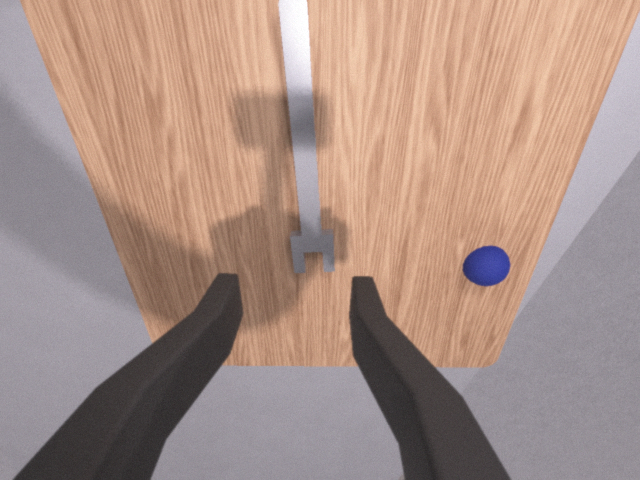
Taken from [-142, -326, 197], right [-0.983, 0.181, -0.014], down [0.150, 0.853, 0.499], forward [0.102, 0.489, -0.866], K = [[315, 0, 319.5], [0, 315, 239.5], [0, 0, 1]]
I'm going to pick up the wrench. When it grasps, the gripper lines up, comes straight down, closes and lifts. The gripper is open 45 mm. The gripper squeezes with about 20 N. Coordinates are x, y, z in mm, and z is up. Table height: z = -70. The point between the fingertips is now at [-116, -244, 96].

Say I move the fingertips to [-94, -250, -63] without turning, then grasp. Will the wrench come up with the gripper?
No

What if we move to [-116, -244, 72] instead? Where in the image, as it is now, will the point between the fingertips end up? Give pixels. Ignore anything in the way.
[299, 263]

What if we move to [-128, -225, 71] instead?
[331, 290]

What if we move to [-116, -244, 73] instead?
[299, 264]

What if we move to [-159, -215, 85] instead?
[400, 315]
